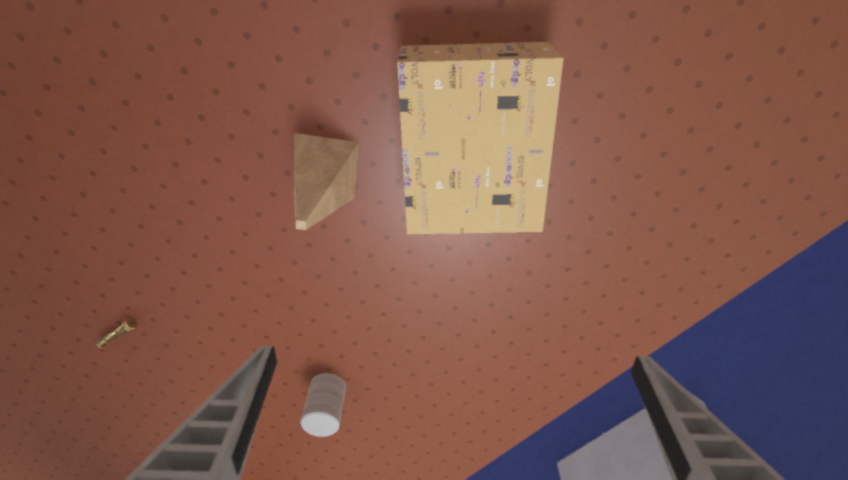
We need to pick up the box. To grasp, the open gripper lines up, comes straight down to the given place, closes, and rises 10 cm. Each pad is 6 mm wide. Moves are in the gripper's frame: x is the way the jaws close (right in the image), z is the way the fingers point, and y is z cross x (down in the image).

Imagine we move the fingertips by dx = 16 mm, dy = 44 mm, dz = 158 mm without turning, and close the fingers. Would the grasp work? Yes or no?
Yes
